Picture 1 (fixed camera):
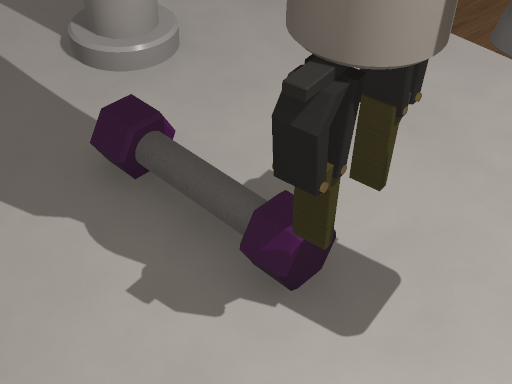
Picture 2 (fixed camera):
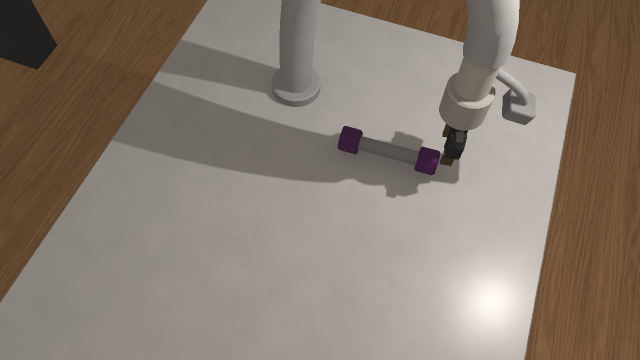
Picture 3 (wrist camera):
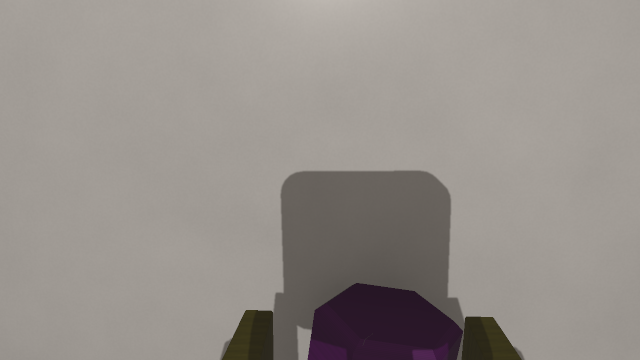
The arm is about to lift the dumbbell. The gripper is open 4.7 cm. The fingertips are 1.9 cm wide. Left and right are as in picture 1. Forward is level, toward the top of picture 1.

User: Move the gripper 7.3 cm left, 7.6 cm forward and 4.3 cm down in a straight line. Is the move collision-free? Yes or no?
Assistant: No
